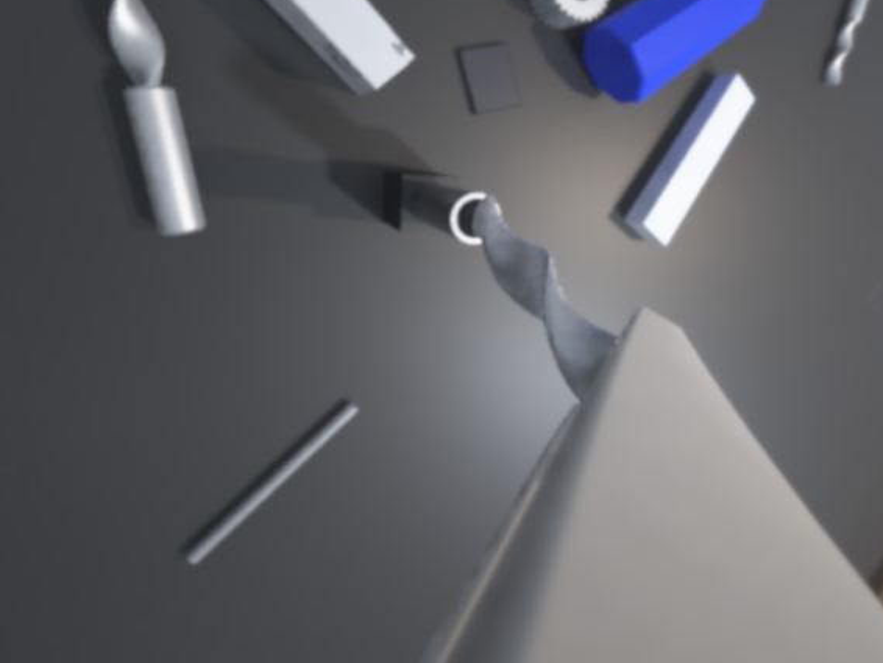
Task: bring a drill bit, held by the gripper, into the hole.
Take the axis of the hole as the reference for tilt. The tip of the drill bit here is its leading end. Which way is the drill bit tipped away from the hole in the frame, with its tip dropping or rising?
rising

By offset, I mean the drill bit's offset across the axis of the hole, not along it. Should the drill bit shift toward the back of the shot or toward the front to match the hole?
Toward the back

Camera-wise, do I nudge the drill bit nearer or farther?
farther

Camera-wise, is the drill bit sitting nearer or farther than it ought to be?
nearer

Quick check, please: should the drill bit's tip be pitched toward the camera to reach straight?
No

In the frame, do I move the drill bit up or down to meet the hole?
down
